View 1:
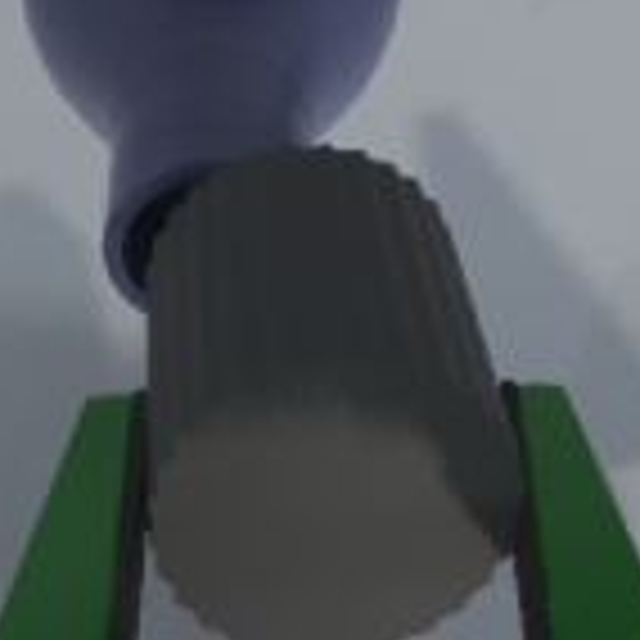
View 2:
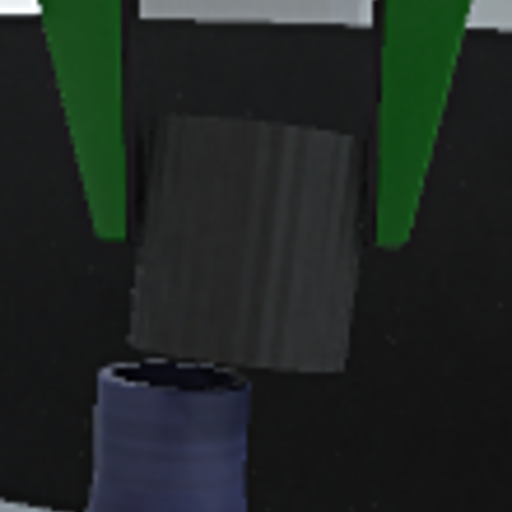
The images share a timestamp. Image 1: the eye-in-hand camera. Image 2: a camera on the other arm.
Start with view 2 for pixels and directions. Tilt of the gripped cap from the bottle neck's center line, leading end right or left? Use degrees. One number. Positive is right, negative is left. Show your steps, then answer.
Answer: Leading end at [235, 356]
20 mm back along its center line: [260, 154]
If it were straight, that would be at [248, 152]
The difference has a component of 12.3 px right
At about 10.18 px/mm, that's 12.3 / 10.18 = 1.2 mm
Its tail end leans asin(1.2 / 20) = 3° that way, so its leading end points left
Final answer: -3

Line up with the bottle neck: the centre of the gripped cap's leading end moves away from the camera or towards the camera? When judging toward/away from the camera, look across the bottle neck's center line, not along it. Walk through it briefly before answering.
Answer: View 2: leading end at [235, 356], bottle neck at [174, 375]
View 1: leading end at [302, 279], bottle neck at [212, 250]
Let g be the gap along the axis, d the offset away from view 2's camera, and s the offset to the right in view 2
s ≈ 6.2 mm
In view 2 it looks 2.2 mm out along the axis: 0.98 g + 0.18 d = 2.2
In view 1 it looks 2.1 mm out along the axis: 0.65 g - 0.75 d - 0.13 s = 2.1
Solving: g = 2.6 mm, d = -1.7 mm
Final answer: away

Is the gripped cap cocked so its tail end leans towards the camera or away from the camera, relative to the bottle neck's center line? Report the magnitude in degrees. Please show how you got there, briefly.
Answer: If it were straight, the gripped cap would be seen about 80° from end-on
It's seen about 86° from end-on
Its tail end leans 86 - 80 = 6° away from the camera, so its leading end points towards the camera
Final answer: away, 6 deg
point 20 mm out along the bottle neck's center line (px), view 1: [211, 475]
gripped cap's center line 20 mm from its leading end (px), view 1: [334, 486]
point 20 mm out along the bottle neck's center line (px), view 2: [183, 175]
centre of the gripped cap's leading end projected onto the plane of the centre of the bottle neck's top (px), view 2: [234, 381]
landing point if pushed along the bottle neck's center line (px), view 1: [300, 254]
